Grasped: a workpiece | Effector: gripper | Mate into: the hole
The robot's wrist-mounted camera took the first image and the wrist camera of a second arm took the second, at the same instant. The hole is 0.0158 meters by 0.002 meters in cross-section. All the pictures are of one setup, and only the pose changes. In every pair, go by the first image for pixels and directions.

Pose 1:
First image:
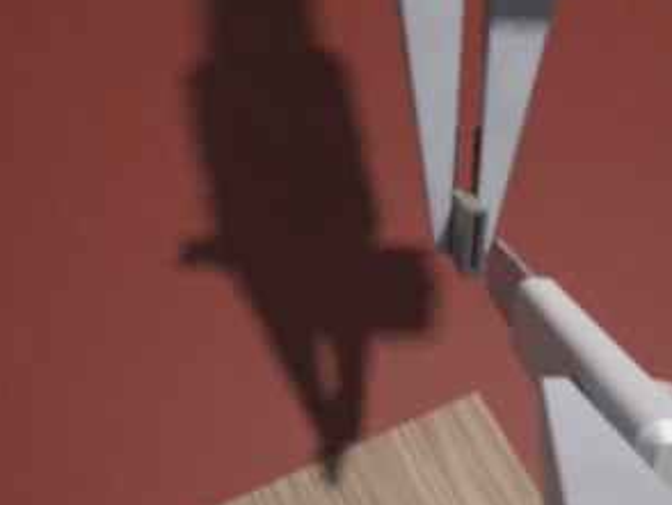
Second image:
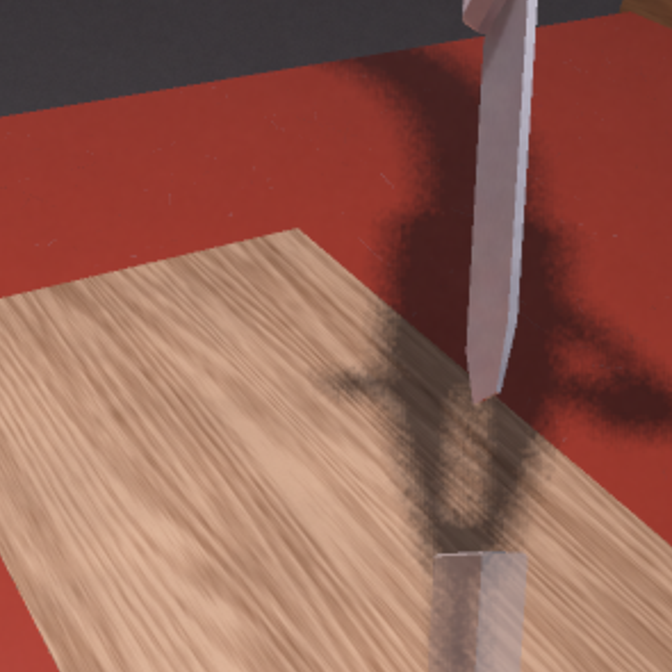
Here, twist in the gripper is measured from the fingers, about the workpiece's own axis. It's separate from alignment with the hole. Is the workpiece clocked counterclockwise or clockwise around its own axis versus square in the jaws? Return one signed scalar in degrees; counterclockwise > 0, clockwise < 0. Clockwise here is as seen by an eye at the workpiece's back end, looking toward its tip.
0
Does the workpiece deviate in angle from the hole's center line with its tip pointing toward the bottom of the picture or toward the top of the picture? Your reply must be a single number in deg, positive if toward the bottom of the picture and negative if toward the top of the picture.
0
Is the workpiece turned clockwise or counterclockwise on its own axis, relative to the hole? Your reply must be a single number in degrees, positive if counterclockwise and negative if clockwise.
0
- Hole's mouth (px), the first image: [475, 244]
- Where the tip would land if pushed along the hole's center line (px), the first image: [475, 244]
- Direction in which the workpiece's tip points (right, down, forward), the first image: [-0.01, -0.34, 0.94]

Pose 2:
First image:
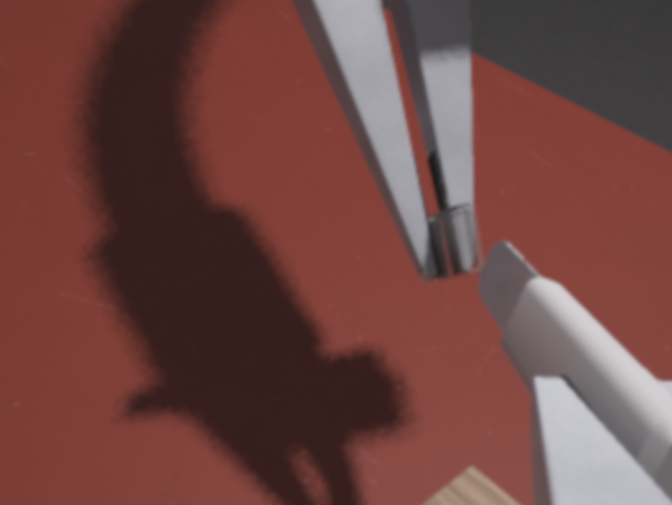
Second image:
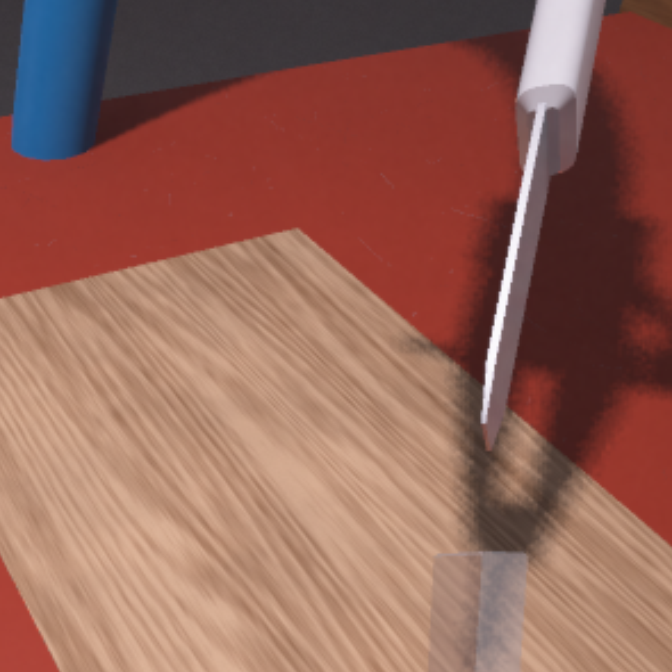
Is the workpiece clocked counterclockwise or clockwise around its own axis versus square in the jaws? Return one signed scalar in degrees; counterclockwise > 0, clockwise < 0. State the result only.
-18
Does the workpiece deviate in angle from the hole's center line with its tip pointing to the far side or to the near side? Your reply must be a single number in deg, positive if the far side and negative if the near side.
15
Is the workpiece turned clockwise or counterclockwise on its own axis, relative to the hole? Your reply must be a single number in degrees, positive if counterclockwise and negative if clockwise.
-28
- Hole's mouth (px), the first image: [470, 238]
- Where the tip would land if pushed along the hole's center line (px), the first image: [464, 265]
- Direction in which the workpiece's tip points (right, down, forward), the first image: [-0.01, -0.34, 0.94]

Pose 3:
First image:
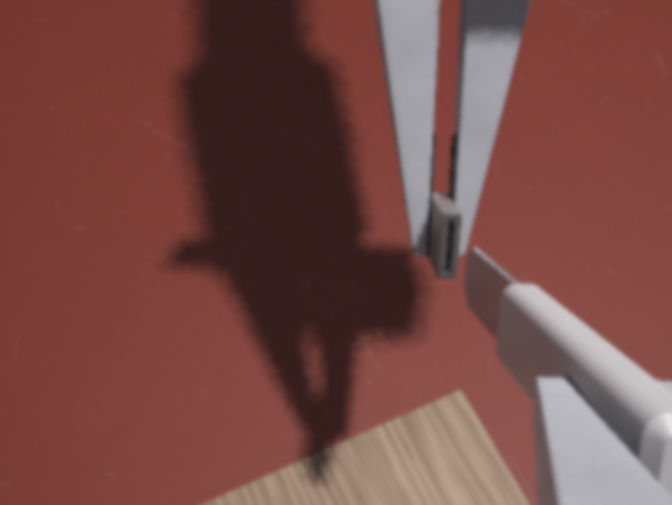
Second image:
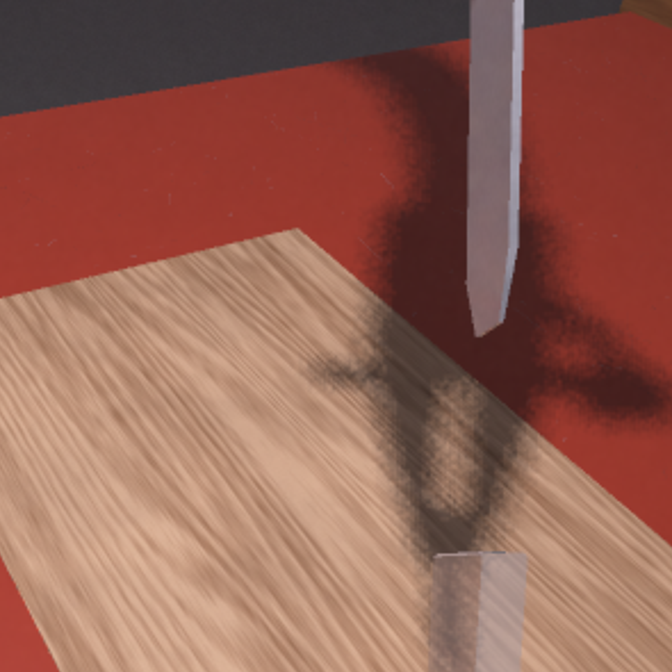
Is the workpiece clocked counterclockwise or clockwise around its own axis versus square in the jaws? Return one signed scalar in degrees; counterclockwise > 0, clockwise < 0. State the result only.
0
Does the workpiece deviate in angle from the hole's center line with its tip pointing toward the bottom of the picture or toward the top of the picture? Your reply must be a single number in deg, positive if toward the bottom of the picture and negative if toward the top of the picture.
2
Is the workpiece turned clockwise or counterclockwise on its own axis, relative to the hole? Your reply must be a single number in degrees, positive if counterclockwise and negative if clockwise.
0
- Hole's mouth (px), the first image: [449, 246]
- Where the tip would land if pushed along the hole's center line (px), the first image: [450, 246]
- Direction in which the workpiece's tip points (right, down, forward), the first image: [-0.07, -0.31, 0.95]

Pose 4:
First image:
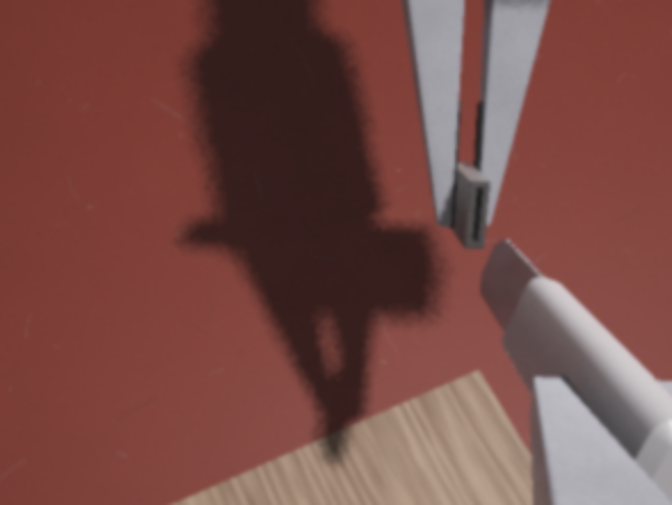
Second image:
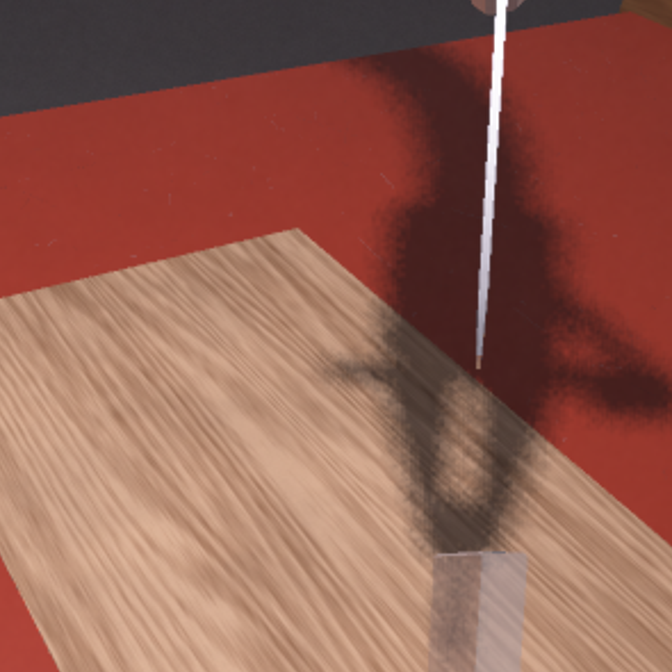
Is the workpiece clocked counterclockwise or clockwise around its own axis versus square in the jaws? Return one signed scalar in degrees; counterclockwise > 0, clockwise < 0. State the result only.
-19
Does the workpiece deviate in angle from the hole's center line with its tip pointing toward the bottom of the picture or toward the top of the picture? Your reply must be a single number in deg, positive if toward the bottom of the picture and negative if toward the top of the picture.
0
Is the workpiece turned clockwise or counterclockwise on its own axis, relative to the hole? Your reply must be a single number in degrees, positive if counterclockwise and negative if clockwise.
-19
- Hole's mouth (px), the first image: [477, 215]
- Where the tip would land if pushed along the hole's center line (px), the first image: [472, 237]
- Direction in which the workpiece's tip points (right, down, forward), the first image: [-0.01, -0.34, 0.94]

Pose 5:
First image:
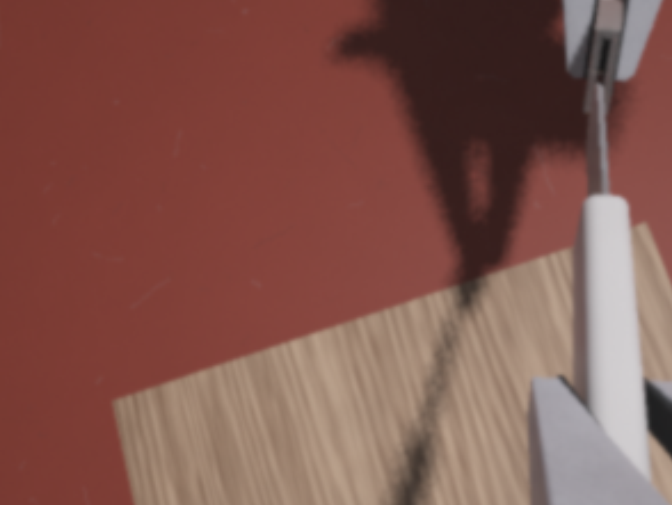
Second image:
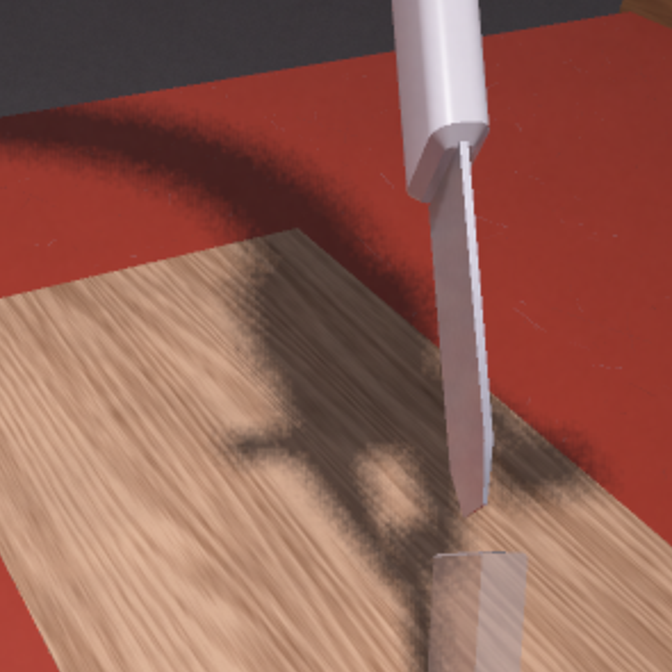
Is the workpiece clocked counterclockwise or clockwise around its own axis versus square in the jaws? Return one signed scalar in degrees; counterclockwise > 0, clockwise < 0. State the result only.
5
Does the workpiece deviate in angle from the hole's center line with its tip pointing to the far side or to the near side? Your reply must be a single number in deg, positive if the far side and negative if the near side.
-10
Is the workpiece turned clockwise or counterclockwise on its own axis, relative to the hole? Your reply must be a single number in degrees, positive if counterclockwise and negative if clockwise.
-1
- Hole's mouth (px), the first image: [601, 73]
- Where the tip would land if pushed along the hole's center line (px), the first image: [594, 91]
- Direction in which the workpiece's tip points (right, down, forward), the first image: [0.19, -0.70, 0.68]

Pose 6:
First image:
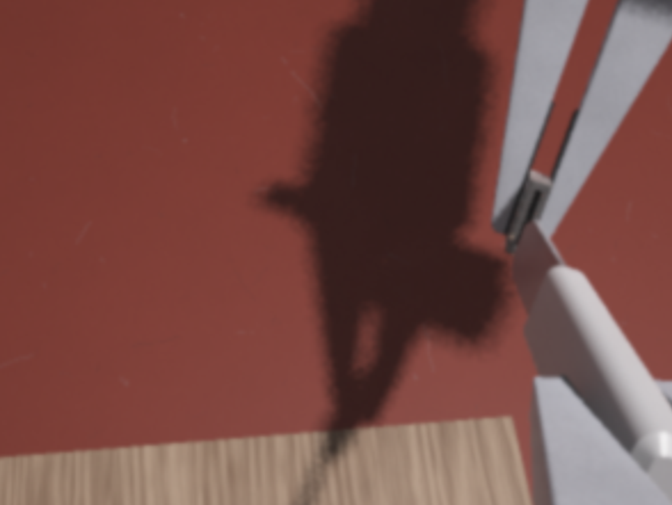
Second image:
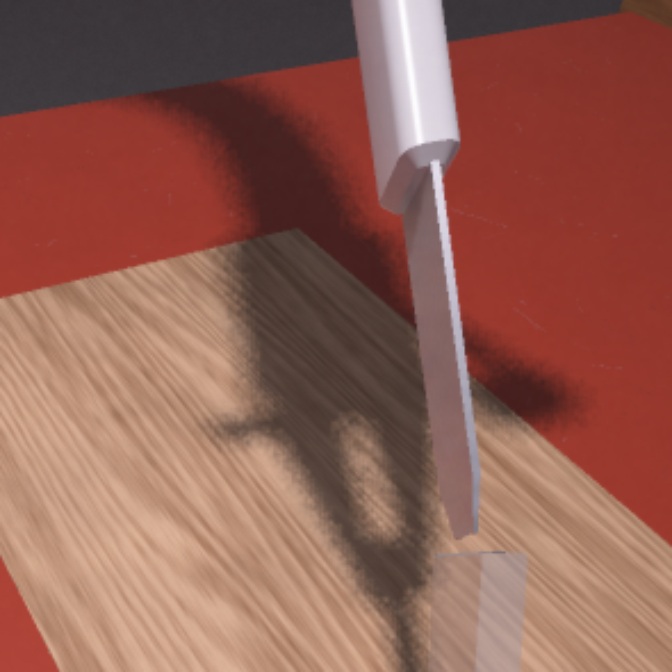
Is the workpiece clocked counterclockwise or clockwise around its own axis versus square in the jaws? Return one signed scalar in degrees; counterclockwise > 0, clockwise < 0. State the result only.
-15
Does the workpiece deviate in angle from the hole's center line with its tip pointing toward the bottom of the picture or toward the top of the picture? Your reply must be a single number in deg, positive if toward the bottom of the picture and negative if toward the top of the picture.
-7
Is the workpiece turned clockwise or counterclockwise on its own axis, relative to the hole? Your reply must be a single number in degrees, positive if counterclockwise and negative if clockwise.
-1
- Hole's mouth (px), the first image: [528, 219]
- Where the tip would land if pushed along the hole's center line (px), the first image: [520, 239]
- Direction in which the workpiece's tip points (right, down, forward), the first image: [0.07, -0.40, 0.92]
